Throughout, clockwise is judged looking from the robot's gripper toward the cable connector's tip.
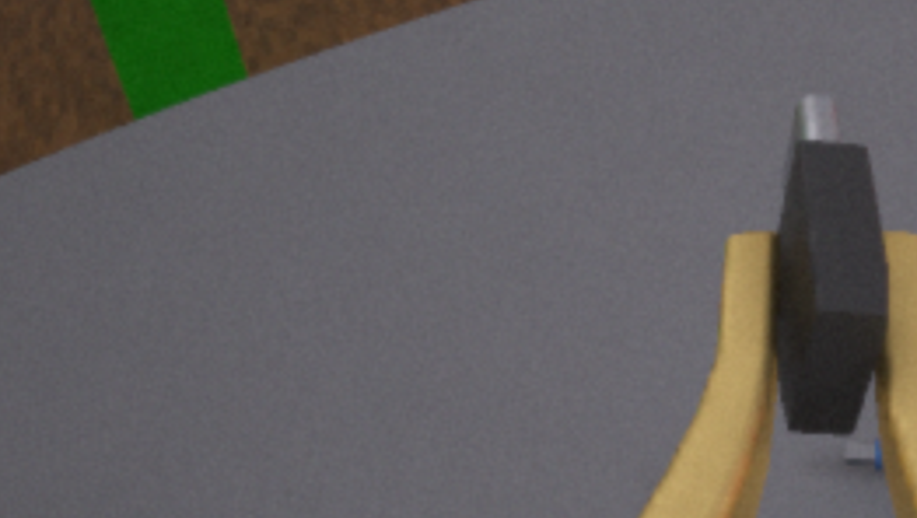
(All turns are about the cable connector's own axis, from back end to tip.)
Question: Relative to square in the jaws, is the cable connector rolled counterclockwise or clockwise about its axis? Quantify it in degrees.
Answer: 10.7° clockwise
